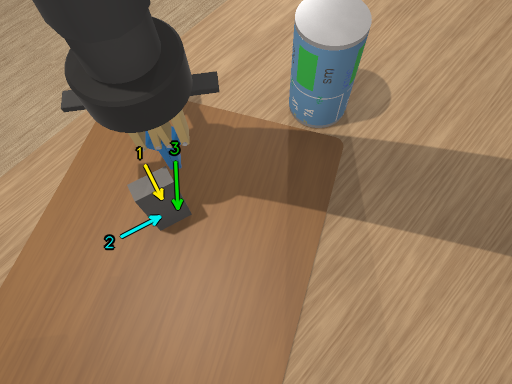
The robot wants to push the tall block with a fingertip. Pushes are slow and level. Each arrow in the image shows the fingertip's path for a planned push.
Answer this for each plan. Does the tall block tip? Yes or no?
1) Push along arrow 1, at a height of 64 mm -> Yes
